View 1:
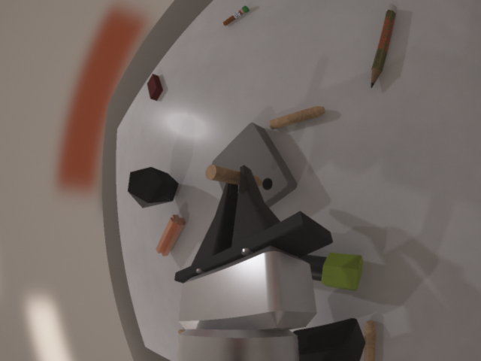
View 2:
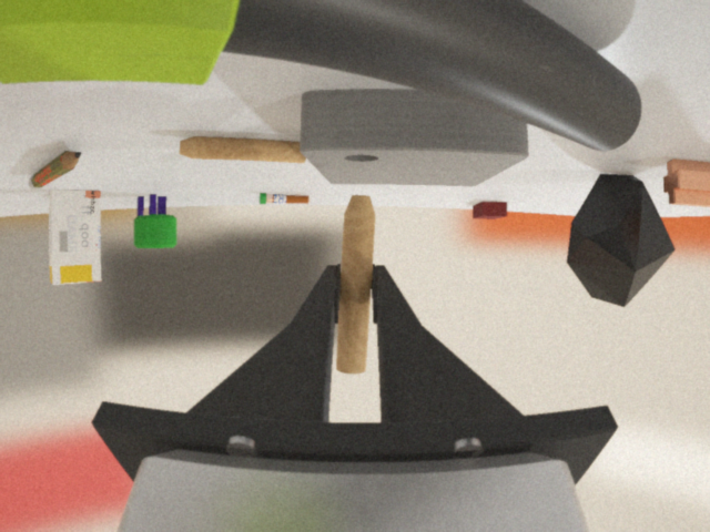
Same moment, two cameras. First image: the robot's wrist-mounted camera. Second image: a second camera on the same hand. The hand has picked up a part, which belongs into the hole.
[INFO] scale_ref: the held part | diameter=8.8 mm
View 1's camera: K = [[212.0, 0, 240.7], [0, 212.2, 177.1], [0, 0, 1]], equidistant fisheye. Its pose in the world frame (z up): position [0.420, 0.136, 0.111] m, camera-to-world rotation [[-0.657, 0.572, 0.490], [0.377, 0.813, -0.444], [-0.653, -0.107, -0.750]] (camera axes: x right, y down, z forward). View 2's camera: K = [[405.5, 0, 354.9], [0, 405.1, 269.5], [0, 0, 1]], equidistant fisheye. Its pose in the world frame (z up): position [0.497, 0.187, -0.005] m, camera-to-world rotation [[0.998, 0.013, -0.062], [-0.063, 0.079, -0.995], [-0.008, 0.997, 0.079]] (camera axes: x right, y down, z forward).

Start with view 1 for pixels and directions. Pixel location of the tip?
(259, 182)
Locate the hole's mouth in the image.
(267, 183)
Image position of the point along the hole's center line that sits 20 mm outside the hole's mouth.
(251, 181)
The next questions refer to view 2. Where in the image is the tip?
(361, 195)
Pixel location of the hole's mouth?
(361, 158)
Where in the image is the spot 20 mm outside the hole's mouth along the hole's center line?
(360, 229)
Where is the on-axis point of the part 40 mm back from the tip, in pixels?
(352, 336)
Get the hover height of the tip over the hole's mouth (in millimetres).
10.7 mm
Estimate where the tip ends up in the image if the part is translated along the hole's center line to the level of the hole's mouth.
(361, 158)
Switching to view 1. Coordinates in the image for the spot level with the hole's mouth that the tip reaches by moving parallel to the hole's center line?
(267, 183)
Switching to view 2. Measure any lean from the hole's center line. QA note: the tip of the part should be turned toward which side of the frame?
Left
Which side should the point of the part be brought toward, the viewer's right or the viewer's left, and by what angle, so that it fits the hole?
The viewer's left, 3°
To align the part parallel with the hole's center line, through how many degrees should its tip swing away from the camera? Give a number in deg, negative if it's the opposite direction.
0
